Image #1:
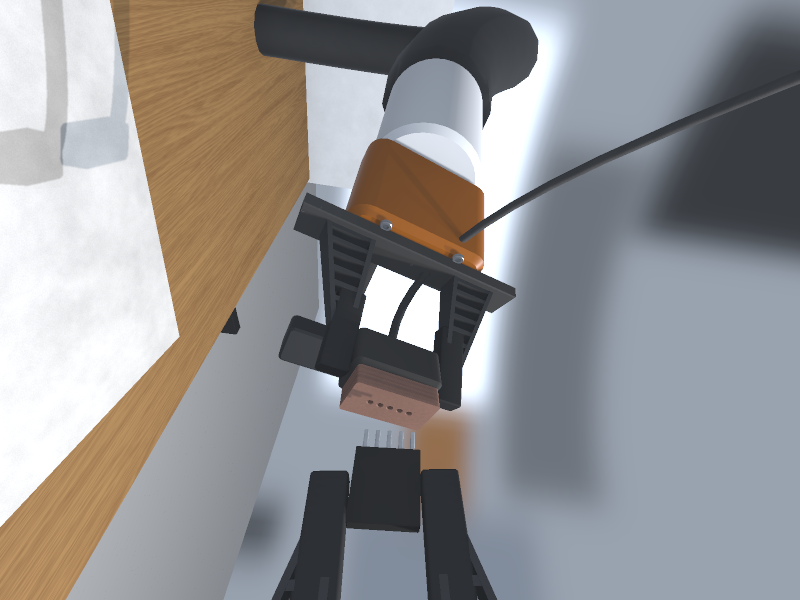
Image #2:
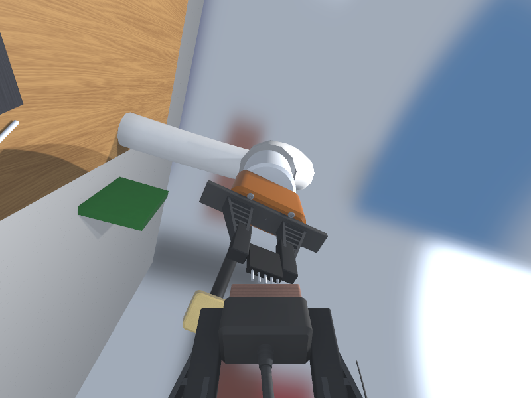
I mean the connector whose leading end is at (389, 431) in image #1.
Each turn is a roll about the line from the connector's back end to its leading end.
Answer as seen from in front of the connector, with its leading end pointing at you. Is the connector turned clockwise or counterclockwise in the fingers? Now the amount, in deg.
0°
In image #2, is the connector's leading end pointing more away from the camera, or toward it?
toward
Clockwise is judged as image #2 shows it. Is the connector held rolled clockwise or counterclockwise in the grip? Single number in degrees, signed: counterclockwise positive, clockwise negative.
0
